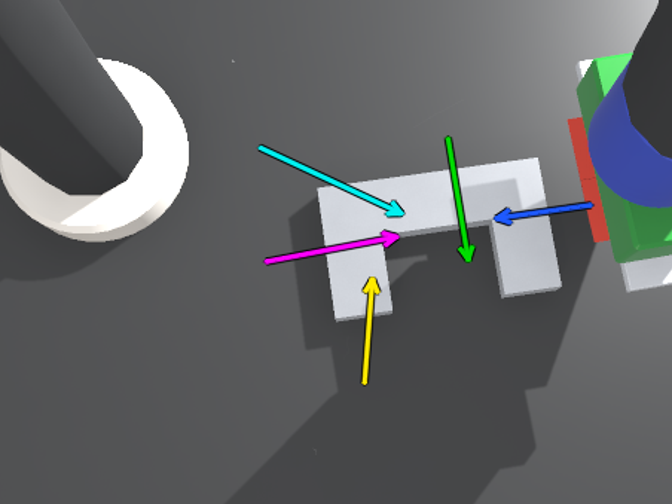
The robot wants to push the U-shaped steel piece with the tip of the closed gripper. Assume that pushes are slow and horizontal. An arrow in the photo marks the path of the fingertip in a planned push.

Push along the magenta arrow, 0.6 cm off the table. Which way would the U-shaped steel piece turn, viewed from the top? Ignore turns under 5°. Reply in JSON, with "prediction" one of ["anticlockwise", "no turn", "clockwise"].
{"prediction": "no turn"}
